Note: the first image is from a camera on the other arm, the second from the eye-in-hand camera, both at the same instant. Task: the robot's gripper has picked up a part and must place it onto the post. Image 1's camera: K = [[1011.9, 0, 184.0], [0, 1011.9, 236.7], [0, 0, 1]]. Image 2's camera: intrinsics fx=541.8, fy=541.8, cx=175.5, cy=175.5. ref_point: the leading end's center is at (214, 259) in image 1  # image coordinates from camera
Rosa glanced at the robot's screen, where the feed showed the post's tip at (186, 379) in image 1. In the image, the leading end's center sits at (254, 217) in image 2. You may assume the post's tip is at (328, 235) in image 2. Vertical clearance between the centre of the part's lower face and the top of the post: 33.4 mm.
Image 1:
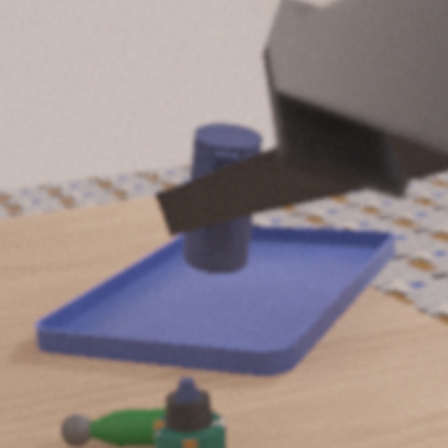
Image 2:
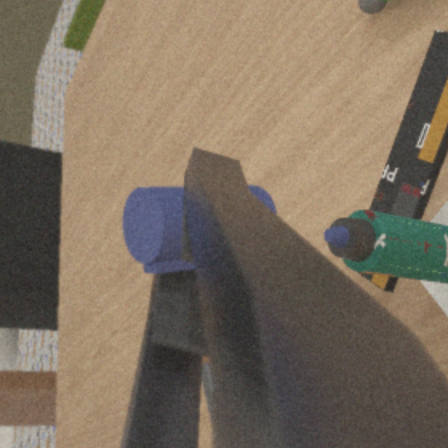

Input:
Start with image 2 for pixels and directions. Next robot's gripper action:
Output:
Tilt the part's tail end 9.7 deg up in the image and 11.4 deg away from the camera, pivoting on its leading end. Shift the part 1 mm down in the image and 10 mm away from the camera. Then push it straight on.
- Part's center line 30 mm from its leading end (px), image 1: (226, 151)
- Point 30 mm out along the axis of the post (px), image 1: (178, 273)
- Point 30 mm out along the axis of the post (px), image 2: (244, 221)
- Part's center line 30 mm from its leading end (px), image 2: (158, 224)
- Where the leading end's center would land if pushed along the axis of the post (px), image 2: (351, 234)
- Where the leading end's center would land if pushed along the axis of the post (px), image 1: (222, 378)
